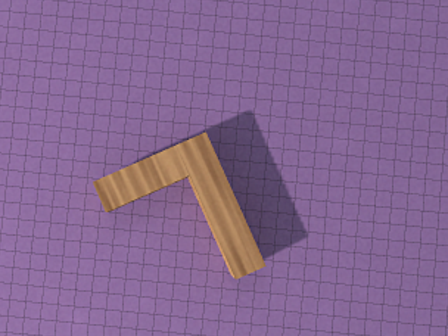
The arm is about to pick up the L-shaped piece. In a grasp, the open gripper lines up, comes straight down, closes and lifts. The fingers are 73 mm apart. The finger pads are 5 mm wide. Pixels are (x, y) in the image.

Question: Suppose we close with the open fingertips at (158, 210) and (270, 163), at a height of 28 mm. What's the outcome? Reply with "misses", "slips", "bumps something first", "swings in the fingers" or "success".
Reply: misses
